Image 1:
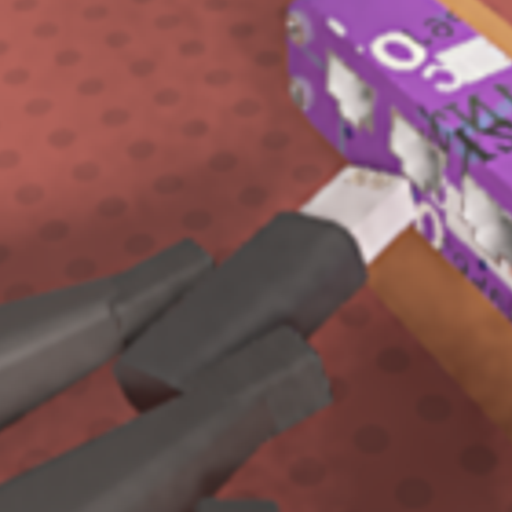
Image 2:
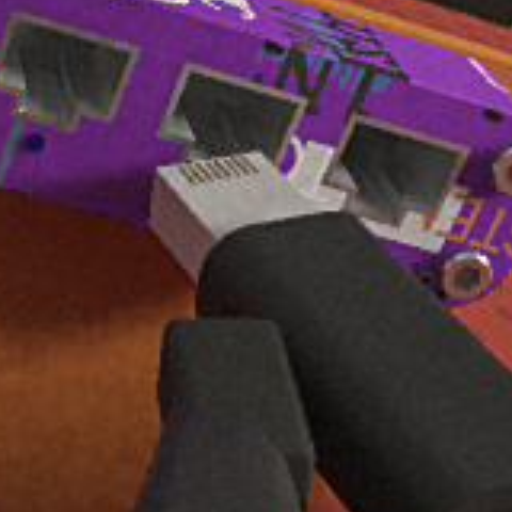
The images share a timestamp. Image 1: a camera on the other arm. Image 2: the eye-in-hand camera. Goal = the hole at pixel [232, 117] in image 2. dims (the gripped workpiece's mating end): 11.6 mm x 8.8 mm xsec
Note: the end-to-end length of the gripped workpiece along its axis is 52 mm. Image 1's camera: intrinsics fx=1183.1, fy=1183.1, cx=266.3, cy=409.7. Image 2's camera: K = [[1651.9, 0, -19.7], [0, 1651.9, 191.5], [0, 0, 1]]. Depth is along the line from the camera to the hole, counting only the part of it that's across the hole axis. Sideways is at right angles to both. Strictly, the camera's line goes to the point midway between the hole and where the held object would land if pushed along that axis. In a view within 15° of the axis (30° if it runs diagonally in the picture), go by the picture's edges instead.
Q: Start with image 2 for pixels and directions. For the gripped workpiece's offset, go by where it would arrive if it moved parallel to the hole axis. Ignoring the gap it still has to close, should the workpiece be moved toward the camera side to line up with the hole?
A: Yes
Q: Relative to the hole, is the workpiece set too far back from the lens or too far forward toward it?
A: Too far back from the lens, 3 mm.
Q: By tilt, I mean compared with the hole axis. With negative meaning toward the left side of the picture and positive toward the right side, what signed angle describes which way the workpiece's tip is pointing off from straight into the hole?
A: -12°
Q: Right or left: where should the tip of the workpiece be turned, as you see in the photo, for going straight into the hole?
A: right
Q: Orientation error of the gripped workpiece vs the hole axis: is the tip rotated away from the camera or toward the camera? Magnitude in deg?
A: toward, 15 degrees
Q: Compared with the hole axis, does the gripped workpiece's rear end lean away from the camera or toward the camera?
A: away
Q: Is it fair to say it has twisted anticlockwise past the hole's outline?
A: Yes
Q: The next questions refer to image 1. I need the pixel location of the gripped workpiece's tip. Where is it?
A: [383, 189]
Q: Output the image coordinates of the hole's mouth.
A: [416, 152]
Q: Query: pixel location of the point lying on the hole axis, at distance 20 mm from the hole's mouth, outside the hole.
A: [304, 202]
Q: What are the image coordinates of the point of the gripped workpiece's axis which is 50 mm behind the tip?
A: [165, 394]
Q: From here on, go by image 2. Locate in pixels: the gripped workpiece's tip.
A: [203, 186]
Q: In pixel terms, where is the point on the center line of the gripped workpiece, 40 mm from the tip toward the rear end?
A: [429, 438]
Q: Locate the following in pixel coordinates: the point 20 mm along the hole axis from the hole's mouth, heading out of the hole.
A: [274, 202]
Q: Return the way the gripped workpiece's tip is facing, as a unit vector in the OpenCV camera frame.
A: [-0.35, -0.51, 0.78]
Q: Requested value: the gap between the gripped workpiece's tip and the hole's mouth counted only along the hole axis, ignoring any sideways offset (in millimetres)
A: 5 mm
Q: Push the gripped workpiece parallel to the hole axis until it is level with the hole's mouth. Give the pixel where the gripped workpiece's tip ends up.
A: [195, 167]
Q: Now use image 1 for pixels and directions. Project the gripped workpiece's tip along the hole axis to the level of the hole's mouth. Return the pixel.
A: [408, 178]
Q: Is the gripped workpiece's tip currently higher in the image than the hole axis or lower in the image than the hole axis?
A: lower
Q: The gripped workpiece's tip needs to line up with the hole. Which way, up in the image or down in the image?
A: up
